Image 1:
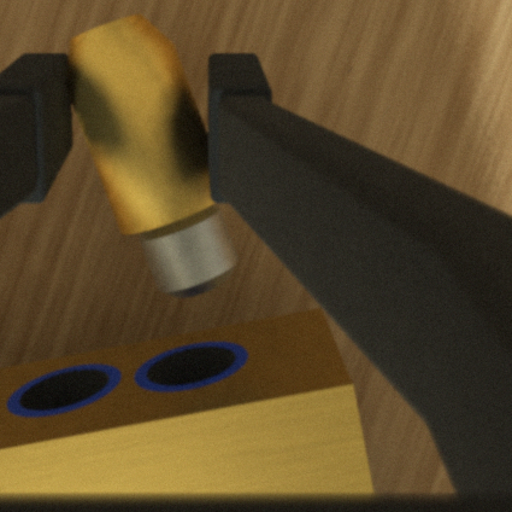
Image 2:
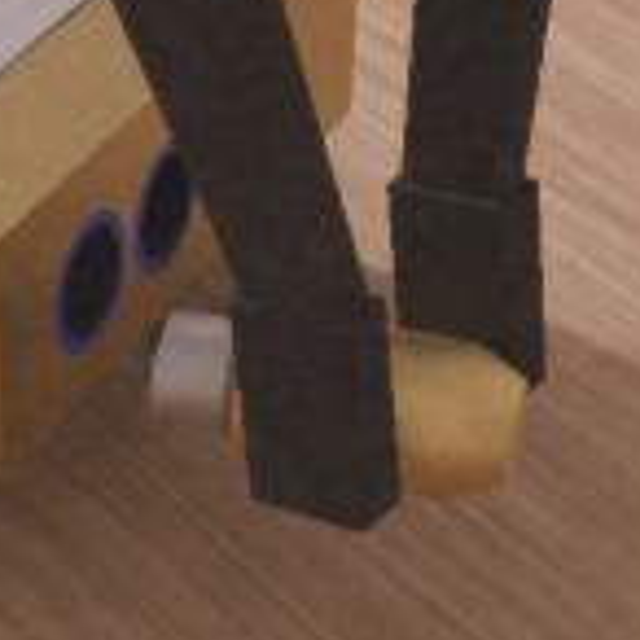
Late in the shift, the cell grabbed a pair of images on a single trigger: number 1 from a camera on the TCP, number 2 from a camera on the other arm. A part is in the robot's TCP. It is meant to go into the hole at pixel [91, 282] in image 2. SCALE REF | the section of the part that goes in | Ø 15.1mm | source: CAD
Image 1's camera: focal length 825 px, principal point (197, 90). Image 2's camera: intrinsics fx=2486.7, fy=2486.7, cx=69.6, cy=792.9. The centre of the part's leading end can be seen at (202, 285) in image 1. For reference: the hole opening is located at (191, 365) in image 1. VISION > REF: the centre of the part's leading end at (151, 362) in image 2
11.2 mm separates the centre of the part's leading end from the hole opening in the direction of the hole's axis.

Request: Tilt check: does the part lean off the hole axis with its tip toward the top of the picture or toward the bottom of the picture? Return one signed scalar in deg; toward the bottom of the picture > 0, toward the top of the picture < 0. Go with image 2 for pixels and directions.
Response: 4

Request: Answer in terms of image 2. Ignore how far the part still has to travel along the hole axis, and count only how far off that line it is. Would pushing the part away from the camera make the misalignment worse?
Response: Yes

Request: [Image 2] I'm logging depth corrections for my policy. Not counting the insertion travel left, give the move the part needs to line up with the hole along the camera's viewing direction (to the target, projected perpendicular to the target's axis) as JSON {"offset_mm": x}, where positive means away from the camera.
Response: {"offset_mm": -0.6}

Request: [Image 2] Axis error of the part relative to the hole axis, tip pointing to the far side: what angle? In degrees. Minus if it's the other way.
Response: -8

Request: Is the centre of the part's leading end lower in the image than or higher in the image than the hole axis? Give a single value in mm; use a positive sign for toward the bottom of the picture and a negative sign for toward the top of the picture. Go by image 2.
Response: 7.9

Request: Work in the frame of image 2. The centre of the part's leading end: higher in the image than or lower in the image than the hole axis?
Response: Lower
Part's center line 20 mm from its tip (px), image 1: (163, 179)
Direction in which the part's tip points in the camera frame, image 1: [0.35, 0.94, 0.03]
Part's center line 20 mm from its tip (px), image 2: (298, 391)
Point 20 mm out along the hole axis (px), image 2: (227, 319)
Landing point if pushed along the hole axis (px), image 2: (77, 341)
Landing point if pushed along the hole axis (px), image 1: (214, 346)
